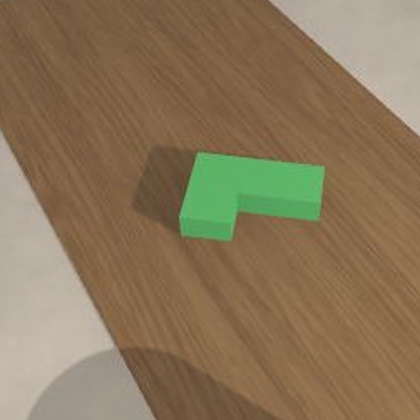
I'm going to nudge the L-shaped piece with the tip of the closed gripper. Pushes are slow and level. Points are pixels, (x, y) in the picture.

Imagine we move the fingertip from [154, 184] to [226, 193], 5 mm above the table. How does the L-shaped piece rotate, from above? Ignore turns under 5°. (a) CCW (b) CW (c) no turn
c
